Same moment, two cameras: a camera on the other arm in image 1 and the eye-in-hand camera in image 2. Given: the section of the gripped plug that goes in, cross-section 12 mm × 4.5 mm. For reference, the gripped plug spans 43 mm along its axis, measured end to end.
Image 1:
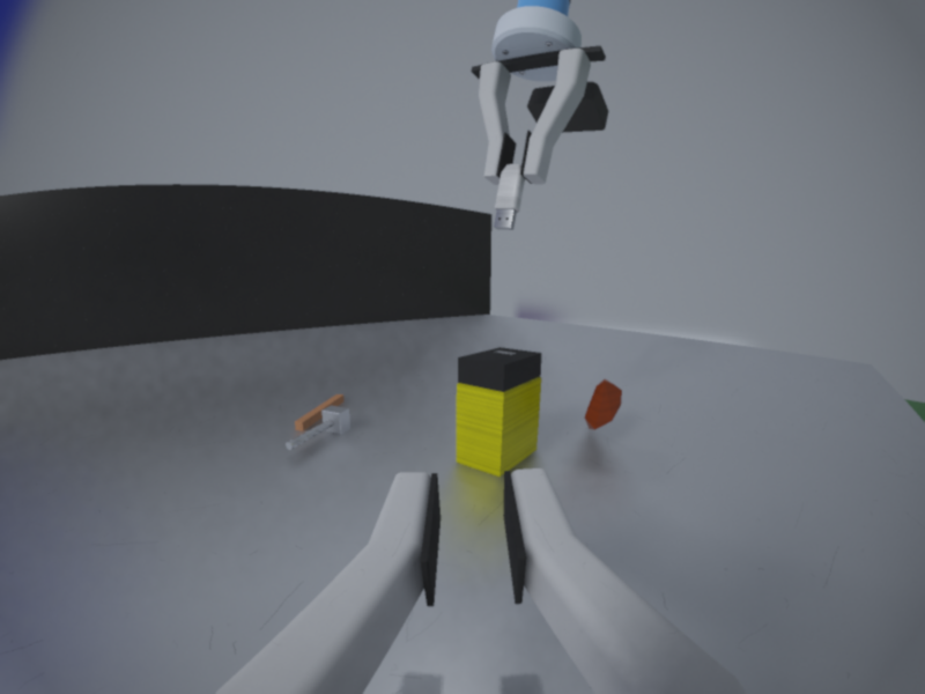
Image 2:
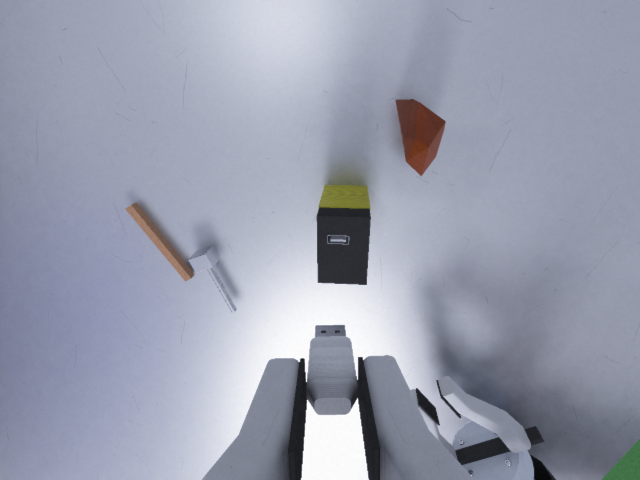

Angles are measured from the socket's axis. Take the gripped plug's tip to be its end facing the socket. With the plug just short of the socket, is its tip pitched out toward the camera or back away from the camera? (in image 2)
Back away from the camera
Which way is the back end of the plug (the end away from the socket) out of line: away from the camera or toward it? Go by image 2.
Toward it
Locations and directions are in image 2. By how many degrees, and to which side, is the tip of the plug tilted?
4° to the left
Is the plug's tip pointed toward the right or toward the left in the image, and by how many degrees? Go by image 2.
Toward the left, 4°
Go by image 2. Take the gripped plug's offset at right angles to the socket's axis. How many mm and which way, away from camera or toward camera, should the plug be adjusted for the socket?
4 mm toward the camera.
